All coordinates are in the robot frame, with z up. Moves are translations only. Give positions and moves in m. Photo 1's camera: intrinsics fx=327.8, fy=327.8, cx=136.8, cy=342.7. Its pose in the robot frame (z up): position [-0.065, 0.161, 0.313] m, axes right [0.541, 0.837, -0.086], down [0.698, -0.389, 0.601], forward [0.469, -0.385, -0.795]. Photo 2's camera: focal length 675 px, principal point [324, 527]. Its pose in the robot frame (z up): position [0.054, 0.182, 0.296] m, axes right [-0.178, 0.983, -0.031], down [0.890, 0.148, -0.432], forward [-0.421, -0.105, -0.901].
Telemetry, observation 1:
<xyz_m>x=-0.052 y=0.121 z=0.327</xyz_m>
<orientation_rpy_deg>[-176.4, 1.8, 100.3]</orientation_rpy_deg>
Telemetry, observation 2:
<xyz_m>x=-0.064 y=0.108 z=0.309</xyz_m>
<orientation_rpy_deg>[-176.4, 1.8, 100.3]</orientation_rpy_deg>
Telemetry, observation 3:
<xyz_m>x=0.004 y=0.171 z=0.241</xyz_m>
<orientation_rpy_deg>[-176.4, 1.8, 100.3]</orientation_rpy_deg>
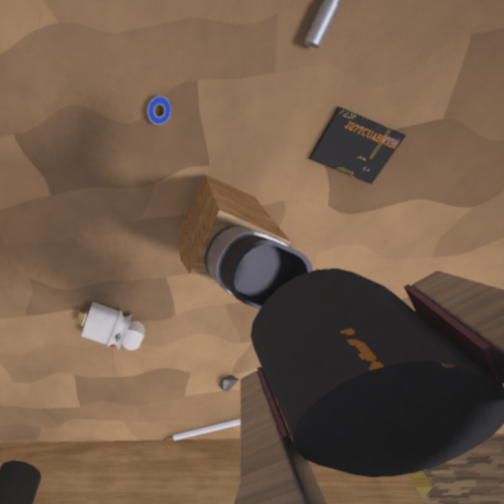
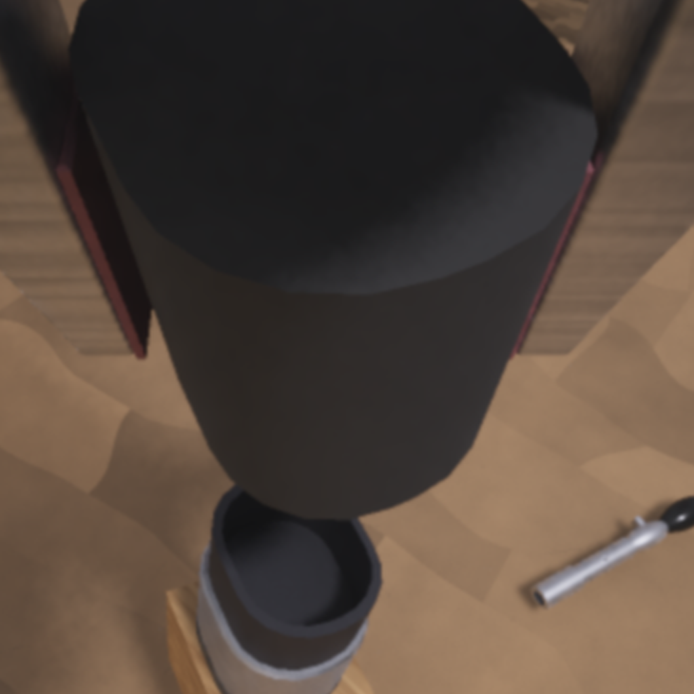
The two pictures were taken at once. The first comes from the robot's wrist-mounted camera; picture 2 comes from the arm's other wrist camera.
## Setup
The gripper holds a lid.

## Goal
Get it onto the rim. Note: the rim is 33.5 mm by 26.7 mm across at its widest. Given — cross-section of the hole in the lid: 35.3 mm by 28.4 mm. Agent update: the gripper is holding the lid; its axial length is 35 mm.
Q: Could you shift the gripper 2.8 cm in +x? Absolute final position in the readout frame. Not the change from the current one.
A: x=0.032 y=0.171 z=0.241

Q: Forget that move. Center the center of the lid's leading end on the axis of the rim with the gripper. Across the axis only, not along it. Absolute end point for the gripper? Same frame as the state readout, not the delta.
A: x=0.002 y=0.174 z=0.240

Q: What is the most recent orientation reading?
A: [-176.4, 1.8, 100.3]

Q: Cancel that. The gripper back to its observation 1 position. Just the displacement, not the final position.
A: x=-0.056 y=-0.050 z=0.086
